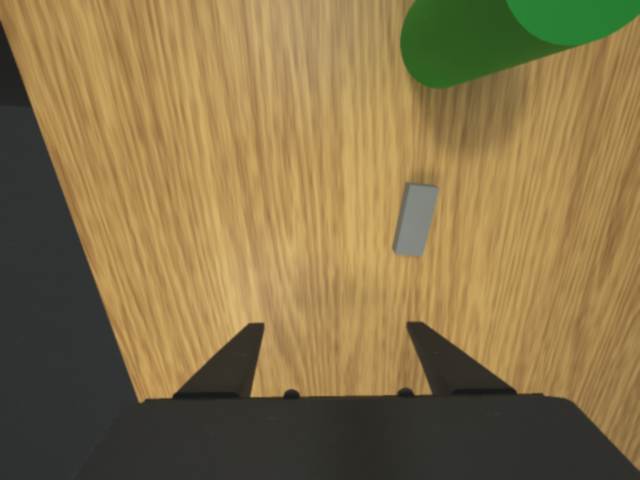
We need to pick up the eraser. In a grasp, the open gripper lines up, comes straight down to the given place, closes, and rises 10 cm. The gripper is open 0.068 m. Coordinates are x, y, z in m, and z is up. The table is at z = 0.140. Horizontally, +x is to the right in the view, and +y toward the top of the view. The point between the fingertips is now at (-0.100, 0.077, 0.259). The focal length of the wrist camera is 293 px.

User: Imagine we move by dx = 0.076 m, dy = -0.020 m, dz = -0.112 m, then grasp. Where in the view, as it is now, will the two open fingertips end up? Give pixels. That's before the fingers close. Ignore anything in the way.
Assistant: (374, 263) and (452, 262)

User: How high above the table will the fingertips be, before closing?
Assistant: 0.006 m

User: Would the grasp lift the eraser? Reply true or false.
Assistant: false

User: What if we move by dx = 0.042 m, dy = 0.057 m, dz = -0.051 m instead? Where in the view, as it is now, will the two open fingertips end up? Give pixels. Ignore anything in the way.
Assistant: (346, 186) and (463, 186)

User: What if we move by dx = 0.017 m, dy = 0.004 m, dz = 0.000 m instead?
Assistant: (299, 318) and (442, 317)
